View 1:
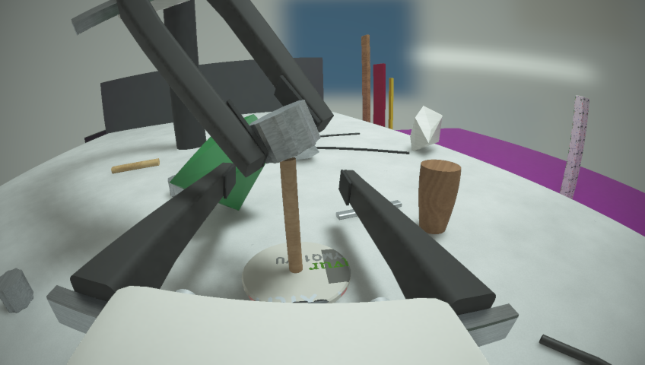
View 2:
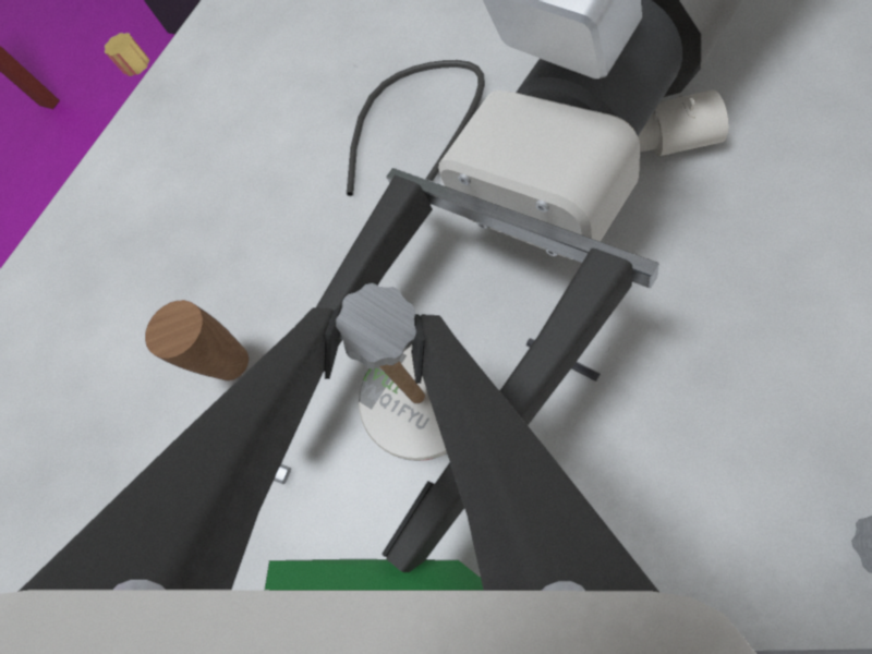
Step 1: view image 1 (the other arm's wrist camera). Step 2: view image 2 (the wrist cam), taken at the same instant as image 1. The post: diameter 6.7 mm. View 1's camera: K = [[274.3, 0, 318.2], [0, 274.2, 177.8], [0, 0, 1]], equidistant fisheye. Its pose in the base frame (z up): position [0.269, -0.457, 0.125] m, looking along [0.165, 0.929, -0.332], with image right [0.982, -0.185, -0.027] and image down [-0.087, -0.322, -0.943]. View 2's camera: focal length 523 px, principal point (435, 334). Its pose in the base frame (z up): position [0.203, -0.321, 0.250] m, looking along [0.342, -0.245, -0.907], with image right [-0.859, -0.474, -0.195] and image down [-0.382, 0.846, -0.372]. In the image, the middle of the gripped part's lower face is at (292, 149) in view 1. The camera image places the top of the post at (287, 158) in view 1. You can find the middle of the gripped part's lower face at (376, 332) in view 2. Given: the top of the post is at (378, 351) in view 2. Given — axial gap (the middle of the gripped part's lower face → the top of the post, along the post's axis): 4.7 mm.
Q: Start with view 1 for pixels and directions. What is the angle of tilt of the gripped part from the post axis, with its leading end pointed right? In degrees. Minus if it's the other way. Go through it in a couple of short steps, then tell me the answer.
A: Leading end at (292, 149)
10 mm back along its center line: (281, 126)
If it were straight, that would be at (291, 123)
The difference has a component of 9.6 px left
At about 2.64 px/mm, that's 9.6 / 2.64 = 3.6 mm
Its upper end leans asin(3.6 / 10) = 21° that way, so its leading end points right
=> 21
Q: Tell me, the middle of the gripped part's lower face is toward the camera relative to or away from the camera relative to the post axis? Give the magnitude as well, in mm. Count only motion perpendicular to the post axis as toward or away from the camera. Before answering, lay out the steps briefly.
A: View 1: leading end at (292, 149), post at (287, 158)
View 2: leading end at (376, 332), post at (378, 351)
Let g be the gap along the axis, d the offset away from view 1's camera, and s the offset to the right in view 1
s ≈ 2.2 mm
In view 1 it looks 3.5 mm out along the axis: 0.97 g + 0.26 d = 3.5
In view 2 it looks 3.3 mm across the axis (right is positive): -0.95 d - 0.3 s = 3.3
Solving: g = 4.7 mm, d = -4.2 mm
=> toward, 4.2 mm
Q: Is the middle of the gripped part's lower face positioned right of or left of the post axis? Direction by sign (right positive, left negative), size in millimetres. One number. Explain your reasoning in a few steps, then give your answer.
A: Leading end at (292, 149), post at (287, 158)
Gap along the axis ≈ 4.7 mm
Pushed straight on, it lands at (293, 161)
Its miss has a component of 5.6 px right
Scale that way ≈ 2.5 px/mm
Offset = 5.6 / 2.5 = 2.2 mm
=> 2.2
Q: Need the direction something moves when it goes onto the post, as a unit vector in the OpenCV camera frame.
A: [0.03, 0.94, 0.33]
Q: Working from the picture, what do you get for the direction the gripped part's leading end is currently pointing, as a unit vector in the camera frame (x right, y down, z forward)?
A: [0.39, 0.85, 0.35]
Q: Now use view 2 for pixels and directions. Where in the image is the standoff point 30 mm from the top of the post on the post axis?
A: (347, 314)
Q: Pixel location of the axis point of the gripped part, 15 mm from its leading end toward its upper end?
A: (377, 322)
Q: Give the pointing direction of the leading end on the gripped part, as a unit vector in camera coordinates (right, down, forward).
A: [-0.12, 0.19, 0.97]
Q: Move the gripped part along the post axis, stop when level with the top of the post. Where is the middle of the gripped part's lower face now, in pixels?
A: (380, 338)
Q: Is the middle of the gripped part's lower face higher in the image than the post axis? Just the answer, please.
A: yes
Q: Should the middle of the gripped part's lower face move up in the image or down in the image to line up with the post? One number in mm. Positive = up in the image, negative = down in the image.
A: -4.7
